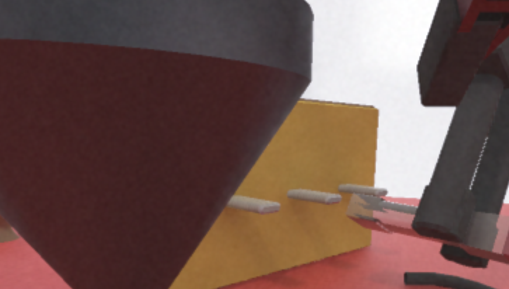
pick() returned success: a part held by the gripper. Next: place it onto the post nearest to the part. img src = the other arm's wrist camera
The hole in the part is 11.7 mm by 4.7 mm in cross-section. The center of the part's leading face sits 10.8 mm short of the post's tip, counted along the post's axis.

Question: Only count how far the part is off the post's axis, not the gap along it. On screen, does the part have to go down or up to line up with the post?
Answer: Up
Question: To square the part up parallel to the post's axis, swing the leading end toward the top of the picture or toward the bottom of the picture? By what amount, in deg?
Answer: 1° down
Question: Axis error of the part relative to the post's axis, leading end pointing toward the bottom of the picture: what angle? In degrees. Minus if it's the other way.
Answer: -1
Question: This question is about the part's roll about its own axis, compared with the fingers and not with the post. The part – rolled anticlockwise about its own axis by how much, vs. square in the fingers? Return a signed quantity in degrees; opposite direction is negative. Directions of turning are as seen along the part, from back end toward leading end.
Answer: 3
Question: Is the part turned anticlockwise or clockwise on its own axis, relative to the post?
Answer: clockwise
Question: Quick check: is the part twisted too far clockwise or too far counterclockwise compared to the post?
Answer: clockwise
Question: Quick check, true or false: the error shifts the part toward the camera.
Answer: False
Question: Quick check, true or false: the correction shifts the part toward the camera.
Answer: True
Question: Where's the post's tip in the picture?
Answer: (334,199)
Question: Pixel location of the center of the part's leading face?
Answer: (358,210)
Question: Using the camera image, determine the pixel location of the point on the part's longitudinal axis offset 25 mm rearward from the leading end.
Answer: (412,221)
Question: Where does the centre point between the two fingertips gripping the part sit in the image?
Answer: (450,249)
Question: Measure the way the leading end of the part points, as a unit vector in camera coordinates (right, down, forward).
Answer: [-0.73, -0.18, 0.65]
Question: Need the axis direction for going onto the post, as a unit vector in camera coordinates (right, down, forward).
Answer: [-0.73, -0.16, 0.67]
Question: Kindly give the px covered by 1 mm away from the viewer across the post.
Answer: 1.4
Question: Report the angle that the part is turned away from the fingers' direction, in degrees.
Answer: 91
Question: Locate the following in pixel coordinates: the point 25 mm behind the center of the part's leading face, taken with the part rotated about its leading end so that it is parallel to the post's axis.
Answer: (412,219)
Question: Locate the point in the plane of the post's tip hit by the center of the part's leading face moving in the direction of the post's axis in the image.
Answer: (338,207)
